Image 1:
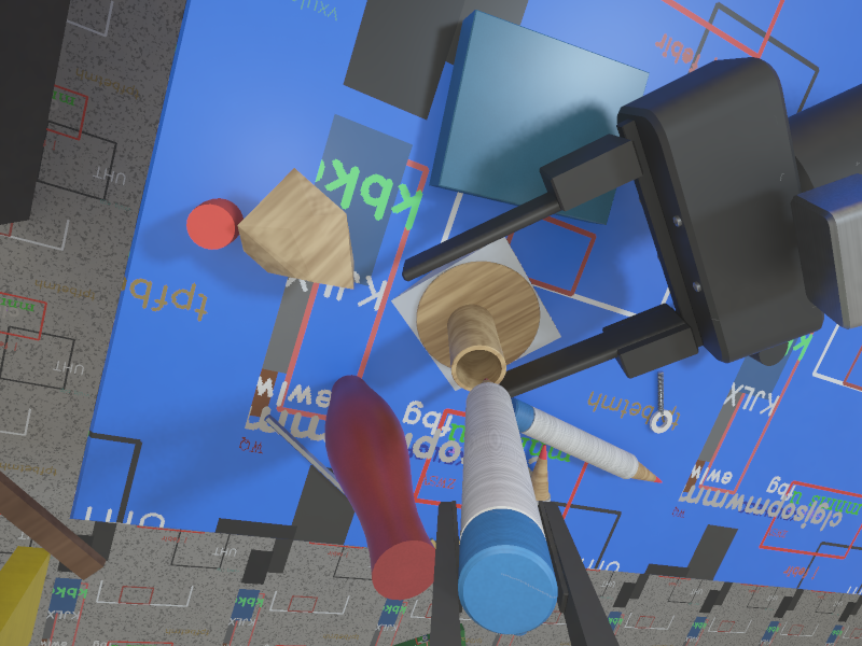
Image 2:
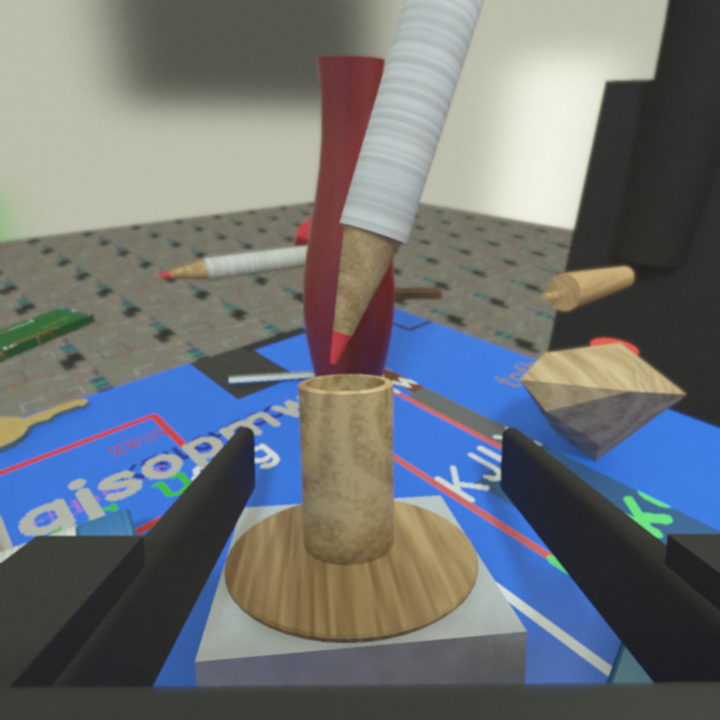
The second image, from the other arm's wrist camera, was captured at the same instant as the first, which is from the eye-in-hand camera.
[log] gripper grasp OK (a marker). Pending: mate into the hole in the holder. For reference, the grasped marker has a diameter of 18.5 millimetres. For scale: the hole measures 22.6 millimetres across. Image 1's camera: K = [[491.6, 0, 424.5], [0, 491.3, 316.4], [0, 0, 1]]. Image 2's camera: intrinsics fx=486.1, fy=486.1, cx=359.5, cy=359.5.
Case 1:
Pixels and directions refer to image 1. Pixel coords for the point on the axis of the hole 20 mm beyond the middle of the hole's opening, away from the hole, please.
x=483, y=393
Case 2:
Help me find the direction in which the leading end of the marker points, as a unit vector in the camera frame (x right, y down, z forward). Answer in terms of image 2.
[-0.30, 0.94, 0.19]
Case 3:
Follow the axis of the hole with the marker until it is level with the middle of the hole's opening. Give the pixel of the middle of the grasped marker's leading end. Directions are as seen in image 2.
x=333, y=384
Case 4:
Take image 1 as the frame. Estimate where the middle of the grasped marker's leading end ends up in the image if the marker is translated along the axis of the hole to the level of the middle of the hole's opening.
x=484, y=373
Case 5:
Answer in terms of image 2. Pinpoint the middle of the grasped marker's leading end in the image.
x=333, y=363
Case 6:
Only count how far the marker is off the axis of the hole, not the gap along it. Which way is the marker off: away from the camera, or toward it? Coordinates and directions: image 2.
toward
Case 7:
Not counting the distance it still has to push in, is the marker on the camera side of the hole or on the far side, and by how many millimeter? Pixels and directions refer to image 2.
On the camera side, 1.7 mm.
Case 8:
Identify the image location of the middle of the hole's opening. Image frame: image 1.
x=478, y=369
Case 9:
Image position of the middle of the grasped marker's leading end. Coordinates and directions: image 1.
x=486, y=380
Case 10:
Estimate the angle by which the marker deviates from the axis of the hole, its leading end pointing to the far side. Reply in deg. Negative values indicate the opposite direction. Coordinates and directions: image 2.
+3.6
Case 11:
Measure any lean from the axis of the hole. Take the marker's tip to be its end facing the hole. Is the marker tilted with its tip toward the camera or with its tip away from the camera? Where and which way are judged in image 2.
It's tilted 3.6° with its tip away from the camera.
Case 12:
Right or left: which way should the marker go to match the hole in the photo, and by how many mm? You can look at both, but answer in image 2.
Right, 3.4 mm
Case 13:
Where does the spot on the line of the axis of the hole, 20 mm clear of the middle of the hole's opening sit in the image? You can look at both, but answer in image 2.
x=344, y=312
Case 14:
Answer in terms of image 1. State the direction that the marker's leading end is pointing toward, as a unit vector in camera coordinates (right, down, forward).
[0.10, -0.14, 0.99]
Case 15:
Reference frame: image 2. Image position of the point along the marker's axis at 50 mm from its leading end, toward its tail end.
x=388, y=183
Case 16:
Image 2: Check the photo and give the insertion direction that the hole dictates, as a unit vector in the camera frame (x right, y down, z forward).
[0.02, 0.99, 0.15]
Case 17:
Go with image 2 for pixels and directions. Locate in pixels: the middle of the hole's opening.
x=345, y=382
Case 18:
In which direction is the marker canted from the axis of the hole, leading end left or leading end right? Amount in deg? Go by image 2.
left, 18.1°
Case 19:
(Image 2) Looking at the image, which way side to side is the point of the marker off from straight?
Left
